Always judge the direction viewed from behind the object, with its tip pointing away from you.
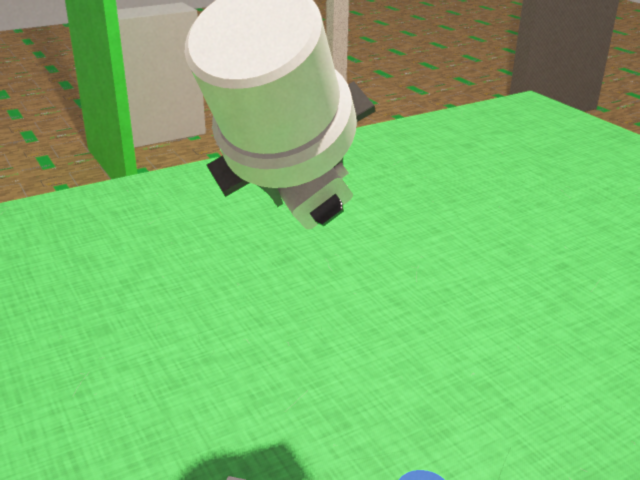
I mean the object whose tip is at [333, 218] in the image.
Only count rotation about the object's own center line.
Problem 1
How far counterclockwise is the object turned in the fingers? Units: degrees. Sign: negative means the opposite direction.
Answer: -12
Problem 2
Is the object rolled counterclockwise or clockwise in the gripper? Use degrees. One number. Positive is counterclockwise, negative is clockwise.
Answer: -12
